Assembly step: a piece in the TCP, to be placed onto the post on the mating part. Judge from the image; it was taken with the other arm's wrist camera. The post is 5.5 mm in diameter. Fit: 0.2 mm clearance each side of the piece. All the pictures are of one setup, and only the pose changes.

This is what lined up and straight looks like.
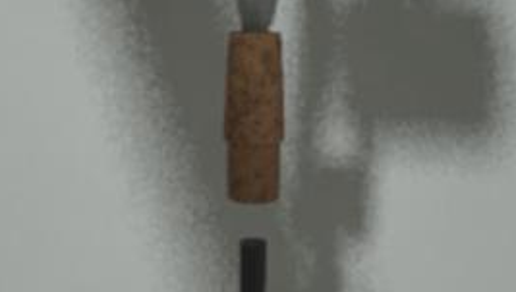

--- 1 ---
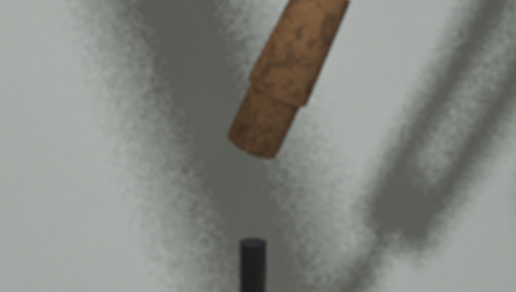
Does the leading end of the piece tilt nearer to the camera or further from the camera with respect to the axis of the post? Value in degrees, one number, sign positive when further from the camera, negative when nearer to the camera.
8
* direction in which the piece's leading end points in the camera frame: [-0.41, 0.85, 0.34]

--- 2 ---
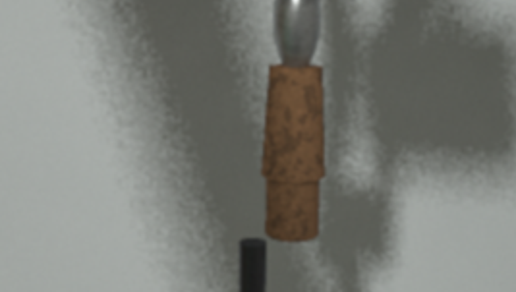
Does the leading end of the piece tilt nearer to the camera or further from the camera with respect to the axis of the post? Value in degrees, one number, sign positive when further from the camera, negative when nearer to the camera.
0
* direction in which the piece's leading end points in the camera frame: [-0.01, 0.97, 0.24]

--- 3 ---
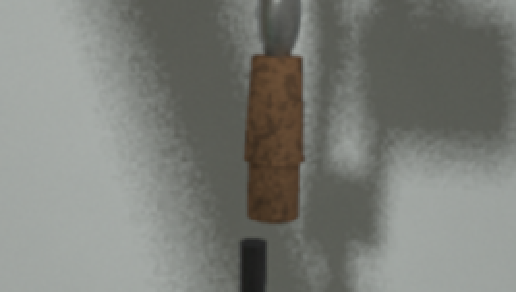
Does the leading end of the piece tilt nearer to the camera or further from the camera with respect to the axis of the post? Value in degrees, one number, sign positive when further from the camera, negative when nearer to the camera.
0
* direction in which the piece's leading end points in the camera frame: [-0.02, 0.97, 0.24]

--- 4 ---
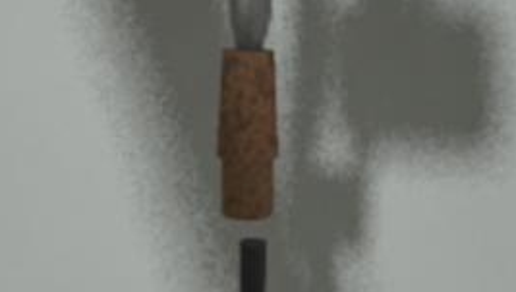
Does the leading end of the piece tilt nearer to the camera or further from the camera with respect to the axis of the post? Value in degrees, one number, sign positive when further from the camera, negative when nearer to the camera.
0
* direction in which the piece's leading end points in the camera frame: [-0.01, 0.97, 0.24]

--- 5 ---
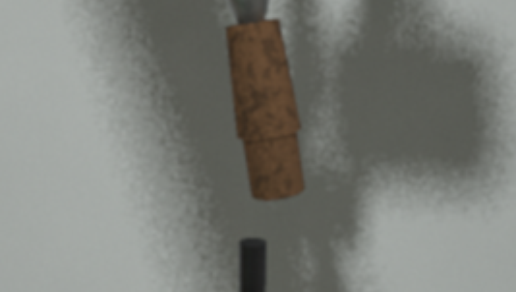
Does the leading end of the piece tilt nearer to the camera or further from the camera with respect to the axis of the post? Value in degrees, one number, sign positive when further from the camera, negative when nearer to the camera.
0
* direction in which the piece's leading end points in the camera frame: [0.15, 0.96, 0.23]

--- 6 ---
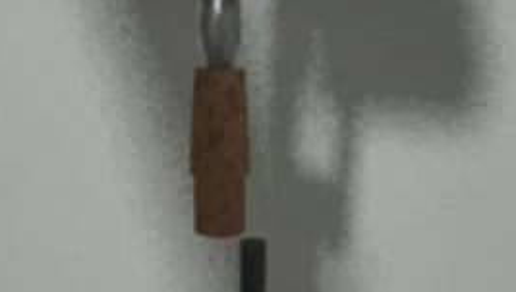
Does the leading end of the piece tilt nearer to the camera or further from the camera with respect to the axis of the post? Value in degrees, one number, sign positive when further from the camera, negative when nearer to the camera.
-4
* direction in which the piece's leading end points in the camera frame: [-0.01, 0.99, 0.17]

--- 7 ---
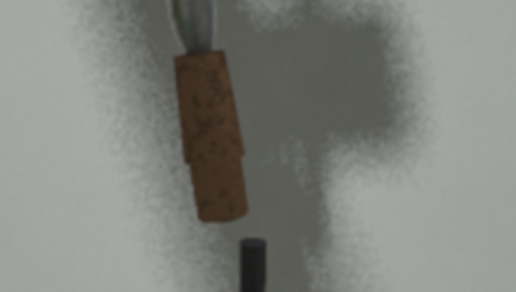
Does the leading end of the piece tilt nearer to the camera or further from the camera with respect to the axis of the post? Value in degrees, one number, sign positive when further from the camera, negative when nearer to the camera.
0
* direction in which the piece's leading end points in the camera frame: [0.13, 0.96, 0.24]
